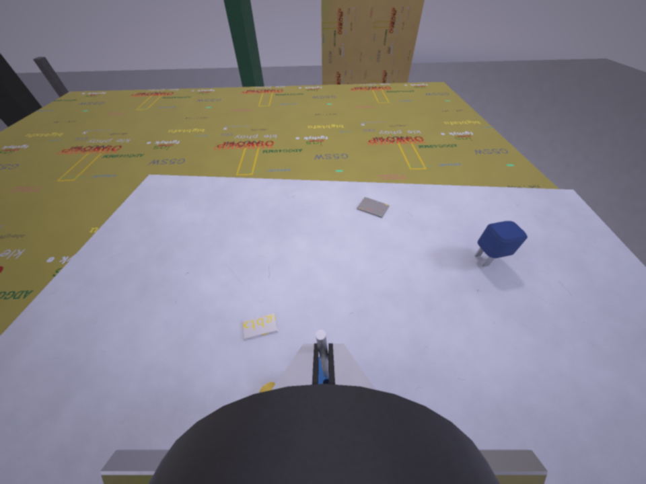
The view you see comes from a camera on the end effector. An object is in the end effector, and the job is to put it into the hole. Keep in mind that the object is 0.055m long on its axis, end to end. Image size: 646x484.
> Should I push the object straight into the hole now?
Not yet. Tilt the object's upper end 3° to the right, pivoting on its tip. Shift the object 1.6 mm toward the bottom of the picture. Then slide it straight in.
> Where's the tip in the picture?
[327, 374]
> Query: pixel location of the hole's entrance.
[326, 382]
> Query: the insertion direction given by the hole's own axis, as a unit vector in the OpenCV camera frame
[0.01, 0.67, 0.74]
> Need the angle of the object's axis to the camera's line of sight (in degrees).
16°
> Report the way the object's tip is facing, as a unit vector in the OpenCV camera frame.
[0.06, 0.67, 0.74]
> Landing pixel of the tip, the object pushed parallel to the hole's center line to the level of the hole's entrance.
[327, 379]
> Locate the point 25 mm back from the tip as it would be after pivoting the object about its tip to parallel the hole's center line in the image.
[327, 359]
